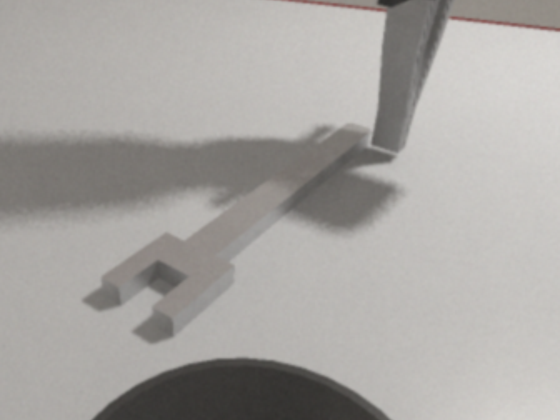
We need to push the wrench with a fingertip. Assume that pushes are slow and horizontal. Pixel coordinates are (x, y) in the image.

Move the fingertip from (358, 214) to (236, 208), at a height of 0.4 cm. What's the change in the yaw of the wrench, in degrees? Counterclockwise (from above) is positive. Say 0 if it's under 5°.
0
